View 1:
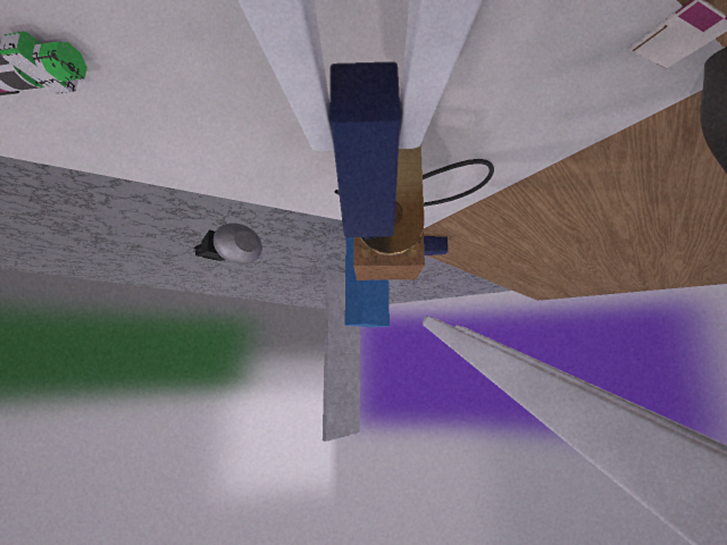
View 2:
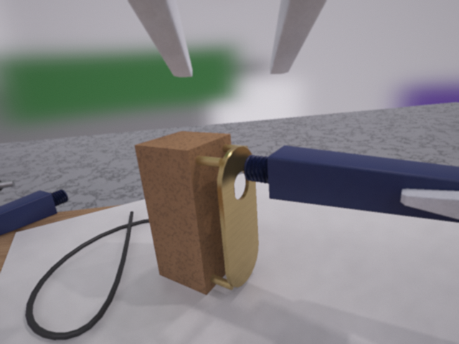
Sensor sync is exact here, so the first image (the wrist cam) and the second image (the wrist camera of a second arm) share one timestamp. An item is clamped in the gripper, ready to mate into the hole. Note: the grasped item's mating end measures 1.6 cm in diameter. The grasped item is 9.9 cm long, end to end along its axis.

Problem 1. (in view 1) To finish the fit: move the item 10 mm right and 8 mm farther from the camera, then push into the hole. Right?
Yes. It's already straight, so go ahead.
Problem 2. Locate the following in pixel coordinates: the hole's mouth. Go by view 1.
[387, 212]
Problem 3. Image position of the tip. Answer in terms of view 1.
[368, 225]
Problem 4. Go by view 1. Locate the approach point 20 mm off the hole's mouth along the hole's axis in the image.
[389, 196]
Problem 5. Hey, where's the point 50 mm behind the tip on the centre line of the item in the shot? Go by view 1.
[367, 181]
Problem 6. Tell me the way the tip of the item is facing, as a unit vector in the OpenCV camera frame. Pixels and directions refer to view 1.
[0.01, 0.23, 0.97]
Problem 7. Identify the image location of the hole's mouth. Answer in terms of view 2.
[241, 185]
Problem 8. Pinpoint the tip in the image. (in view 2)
[249, 167]
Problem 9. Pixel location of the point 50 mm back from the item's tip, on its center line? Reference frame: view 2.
[338, 179]
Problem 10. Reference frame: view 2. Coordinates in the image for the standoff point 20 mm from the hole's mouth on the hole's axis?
[274, 191]
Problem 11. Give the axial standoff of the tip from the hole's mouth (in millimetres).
0 mm
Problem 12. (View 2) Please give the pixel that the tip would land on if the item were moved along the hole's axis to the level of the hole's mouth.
[249, 167]
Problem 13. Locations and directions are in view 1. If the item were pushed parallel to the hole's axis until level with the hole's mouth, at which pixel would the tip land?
[368, 225]
